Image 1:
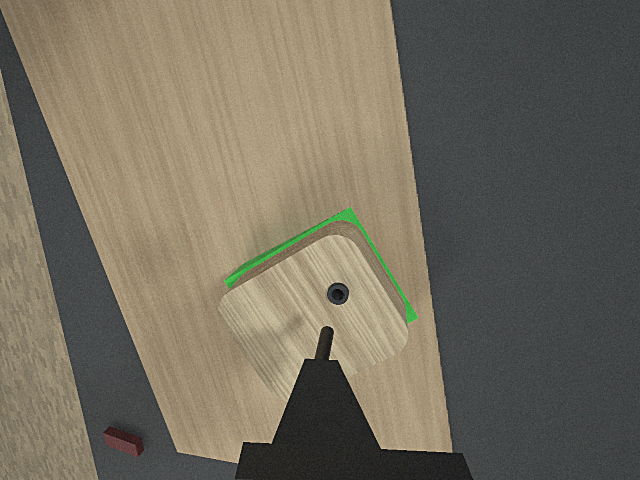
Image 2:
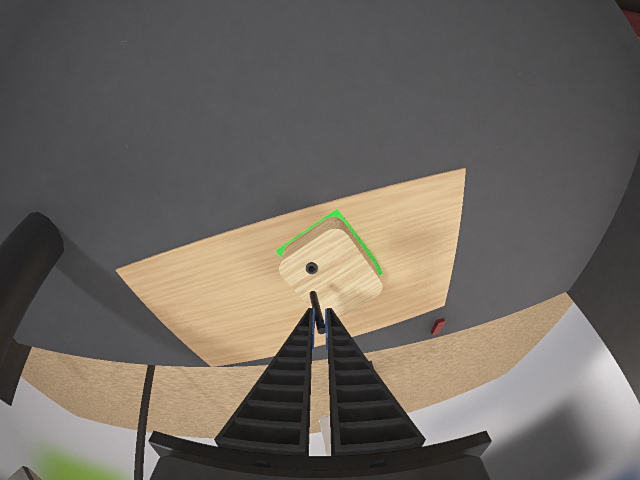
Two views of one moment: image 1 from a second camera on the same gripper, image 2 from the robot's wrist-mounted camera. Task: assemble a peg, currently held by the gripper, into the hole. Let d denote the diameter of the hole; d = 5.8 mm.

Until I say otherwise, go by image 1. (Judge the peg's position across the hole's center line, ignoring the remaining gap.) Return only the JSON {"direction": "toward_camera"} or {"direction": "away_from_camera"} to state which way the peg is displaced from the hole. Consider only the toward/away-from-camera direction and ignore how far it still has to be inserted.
{"direction": "away_from_camera"}
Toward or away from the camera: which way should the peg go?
Toward the camera
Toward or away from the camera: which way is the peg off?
Away from the camera
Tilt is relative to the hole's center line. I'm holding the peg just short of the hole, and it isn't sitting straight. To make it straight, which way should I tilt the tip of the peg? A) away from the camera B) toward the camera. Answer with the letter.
A
